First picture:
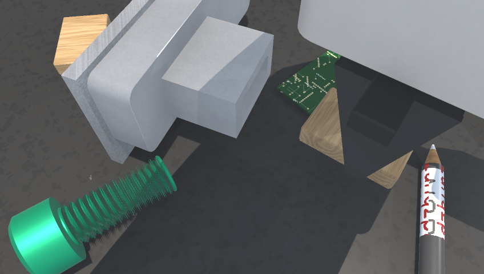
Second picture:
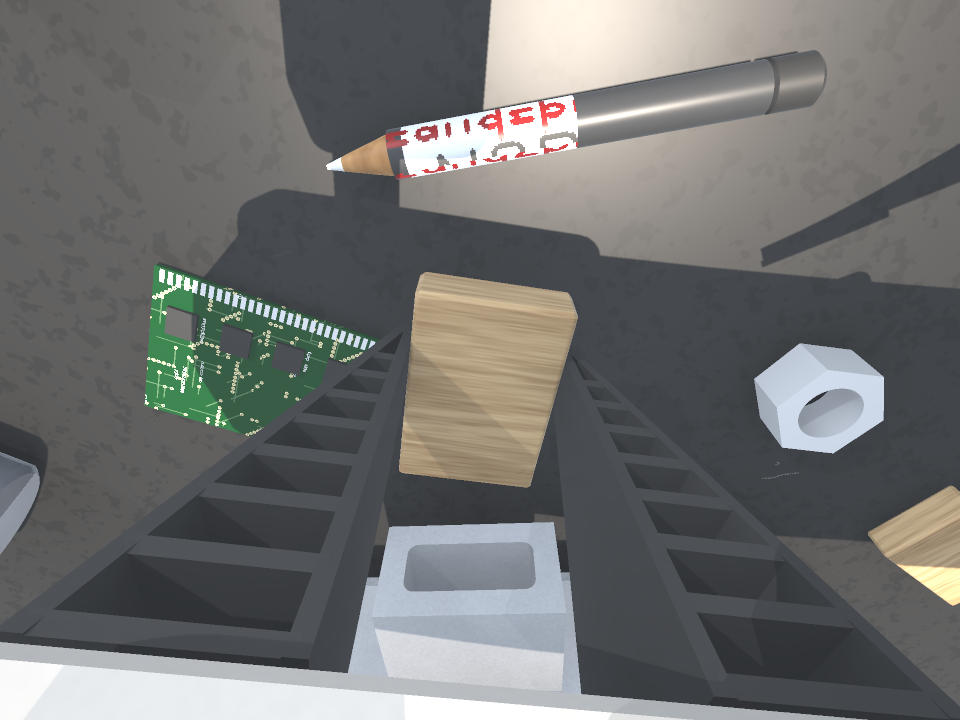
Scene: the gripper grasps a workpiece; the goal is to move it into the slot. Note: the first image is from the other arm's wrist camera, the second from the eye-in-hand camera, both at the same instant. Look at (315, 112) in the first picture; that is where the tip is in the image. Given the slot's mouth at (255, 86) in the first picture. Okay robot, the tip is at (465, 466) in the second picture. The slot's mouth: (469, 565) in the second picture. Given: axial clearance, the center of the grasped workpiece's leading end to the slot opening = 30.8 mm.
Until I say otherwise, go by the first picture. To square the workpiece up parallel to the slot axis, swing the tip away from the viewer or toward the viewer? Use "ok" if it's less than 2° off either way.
toward
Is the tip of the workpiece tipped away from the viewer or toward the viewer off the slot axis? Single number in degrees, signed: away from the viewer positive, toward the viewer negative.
8
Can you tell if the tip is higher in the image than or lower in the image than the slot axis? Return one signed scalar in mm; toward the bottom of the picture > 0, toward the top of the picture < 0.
3
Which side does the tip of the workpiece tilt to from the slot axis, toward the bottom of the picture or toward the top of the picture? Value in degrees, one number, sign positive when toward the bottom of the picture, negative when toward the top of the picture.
-9
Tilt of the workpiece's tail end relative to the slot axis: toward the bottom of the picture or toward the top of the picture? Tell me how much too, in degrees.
9° down
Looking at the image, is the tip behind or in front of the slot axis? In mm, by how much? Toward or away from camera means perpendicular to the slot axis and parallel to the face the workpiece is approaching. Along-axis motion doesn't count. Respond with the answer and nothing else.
2 mm behind
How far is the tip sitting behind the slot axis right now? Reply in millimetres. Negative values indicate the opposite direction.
2
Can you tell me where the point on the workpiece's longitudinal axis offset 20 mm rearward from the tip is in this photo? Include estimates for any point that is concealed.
(354, 132)
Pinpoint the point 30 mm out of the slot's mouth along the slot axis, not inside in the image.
(315, 105)
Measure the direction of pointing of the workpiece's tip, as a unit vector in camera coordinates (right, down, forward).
[-0.82, -0.48, 0.32]
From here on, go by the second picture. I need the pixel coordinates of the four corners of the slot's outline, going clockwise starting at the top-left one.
(409, 545), (532, 541), (536, 588), (401, 591)
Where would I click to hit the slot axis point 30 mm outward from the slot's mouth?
(461, 481)
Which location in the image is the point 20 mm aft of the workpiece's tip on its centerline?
(478, 397)
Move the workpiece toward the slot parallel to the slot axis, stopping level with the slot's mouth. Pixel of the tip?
(473, 553)
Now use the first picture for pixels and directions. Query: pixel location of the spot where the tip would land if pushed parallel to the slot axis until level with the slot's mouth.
(254, 92)
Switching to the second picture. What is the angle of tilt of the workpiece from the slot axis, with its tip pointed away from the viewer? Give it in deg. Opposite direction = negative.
1
